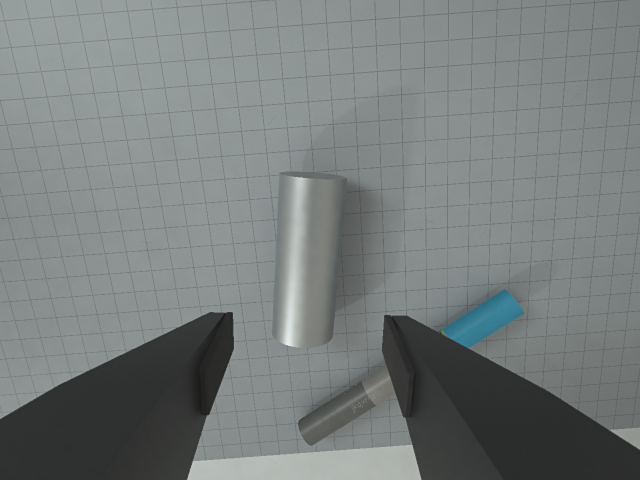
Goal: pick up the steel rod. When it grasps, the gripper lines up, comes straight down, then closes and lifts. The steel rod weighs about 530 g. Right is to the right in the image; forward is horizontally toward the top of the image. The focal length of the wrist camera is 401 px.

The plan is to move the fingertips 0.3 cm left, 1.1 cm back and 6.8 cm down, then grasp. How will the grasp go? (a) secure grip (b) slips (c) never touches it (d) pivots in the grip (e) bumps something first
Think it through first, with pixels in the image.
Open fingertips: (256, 284) and (352, 286)
Their height above the table: 2.8 cm
Way in: clear.
The fingers overlap it by 0.4 cm from their tips.
They meet a corner or a slope.
That's too steep for friction to hold.
Answer: b

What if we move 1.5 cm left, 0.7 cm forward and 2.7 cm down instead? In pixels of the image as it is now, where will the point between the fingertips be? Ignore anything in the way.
(267, 281)

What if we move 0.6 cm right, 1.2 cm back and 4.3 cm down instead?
(324, 308)

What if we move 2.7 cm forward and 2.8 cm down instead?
(308, 227)

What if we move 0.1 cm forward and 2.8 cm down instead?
(309, 294)

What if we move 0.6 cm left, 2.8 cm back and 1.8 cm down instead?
(292, 378)

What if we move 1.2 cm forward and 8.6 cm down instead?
(310, 230)

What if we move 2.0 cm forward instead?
(308, 269)

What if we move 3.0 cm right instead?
(406, 330)
